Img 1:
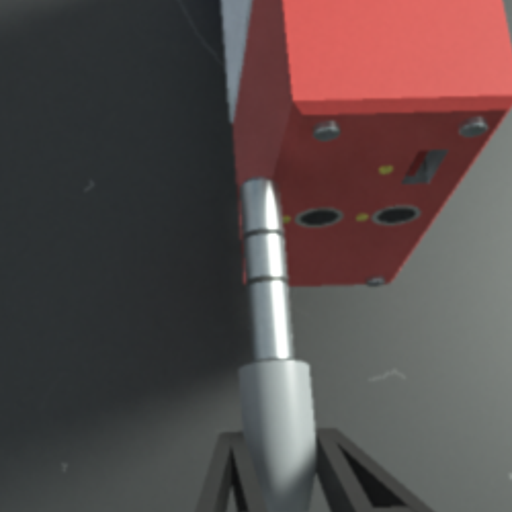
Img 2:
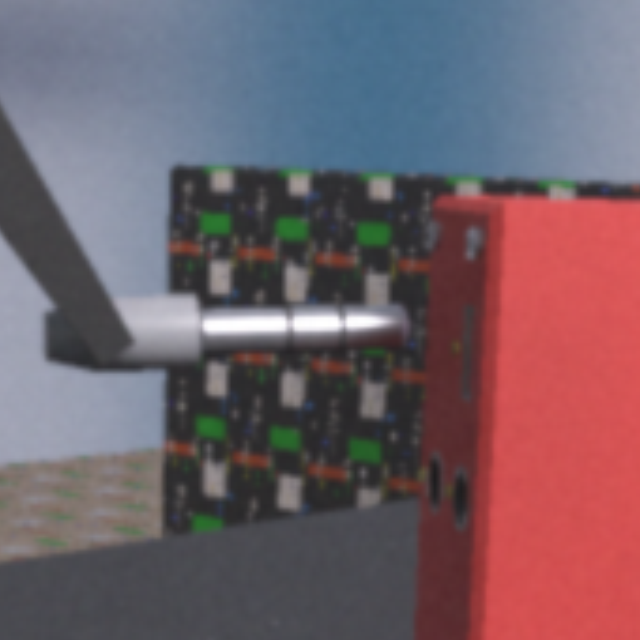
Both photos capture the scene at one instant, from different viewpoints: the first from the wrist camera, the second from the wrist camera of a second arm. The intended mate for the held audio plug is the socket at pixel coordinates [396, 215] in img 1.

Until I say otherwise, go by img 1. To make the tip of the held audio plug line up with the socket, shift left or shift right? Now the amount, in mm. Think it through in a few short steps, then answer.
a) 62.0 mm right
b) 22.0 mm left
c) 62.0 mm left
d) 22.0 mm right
Tip at [258, 181], socket at [396, 215]
Gap along the axis ≈ 2.2 mm
Pushed straight in, it lands at [257, 169]
Its miss has a component of 131.8 px left
Scale that way ≈ 5.99 px/mm
Offset = 131.8 / 5.99 = 22.0 mm
So: d
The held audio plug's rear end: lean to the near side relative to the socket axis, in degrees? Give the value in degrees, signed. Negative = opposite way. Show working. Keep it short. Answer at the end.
Tip at [258, 181]
30 mm back along its center line: [273, 368]
If it were straight, that would be at [273, 366]
The difference has a component of 2.3 px to the far side
At about 1.76 px/mm, that's 2.3 / 1.76 = 1.3 mm
Its rear end leans asin(1.3 / 30) = 2° that way, so its tip points to the near side
So: -2
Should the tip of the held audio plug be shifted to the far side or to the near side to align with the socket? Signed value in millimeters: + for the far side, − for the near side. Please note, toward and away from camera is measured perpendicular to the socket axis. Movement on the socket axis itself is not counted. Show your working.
Img 1: tip at [258, 181], socket at [396, 215]
Img 2: tip at [404, 327], socket at [460, 498]
Let g be the gap along the axis, d the offset away from img 1's camera, and s the offset to the right in img 1
s ≈ -22.0 mm
In img 1 it looks -8.2 mm out along the axis: 0.92 g + 0.38 d + 0.03 s = -8.2
In img 2 it looks -24.2 mm across the axis (down is positive): 1.0 d - 0.06 s = -24.2
Solving: g = 2.3 mm, d = -25.5 mm
So: 25.5
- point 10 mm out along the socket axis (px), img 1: [403, 267]
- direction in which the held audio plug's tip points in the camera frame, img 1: [-0.04, -0.94, 0.33]
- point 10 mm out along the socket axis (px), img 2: [386, 498]
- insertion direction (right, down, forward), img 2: [0.98, 0.00, 0.19]
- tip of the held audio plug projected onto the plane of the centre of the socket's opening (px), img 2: [419, 327]
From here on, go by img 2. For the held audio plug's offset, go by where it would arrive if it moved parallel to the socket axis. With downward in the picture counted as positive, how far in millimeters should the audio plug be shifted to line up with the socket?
+23.2 mm
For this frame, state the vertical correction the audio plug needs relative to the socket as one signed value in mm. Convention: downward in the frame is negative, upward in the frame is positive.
-23.2 mm
